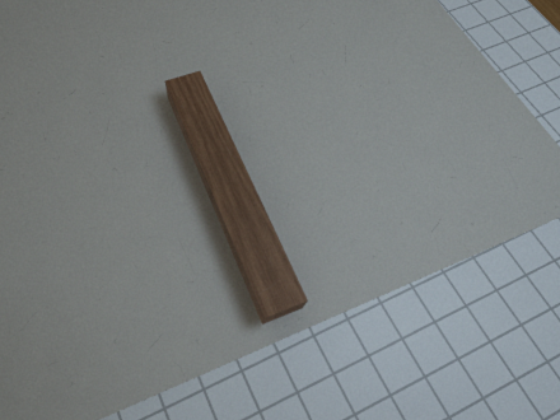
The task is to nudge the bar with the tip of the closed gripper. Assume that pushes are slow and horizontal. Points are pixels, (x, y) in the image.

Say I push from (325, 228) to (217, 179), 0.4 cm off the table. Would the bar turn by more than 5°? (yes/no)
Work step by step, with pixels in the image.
In the image, it goes mostly left.
The center of mass is at (228, 186).
The push's line passes through the center of mass.
Pushing left, through the center of mass, slides it with almost no turn.
Answer: no
